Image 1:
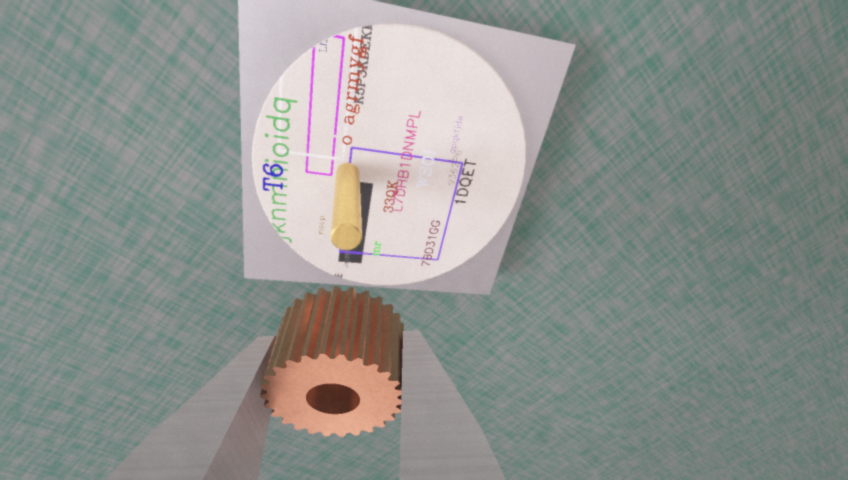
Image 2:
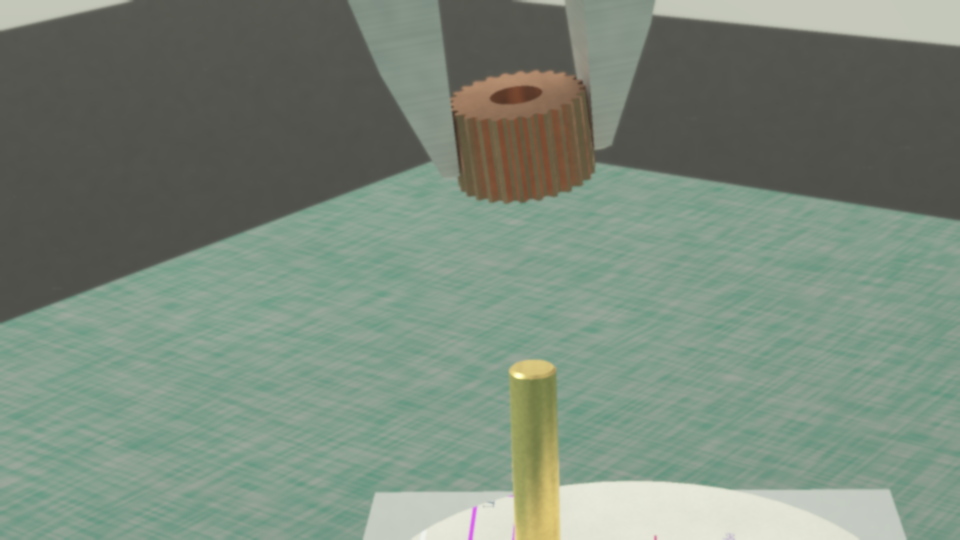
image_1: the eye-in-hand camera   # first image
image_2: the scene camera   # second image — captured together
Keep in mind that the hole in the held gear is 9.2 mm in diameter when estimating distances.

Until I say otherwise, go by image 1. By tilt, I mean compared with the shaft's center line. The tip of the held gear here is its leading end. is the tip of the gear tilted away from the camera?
no
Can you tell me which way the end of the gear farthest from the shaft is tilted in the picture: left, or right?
Left
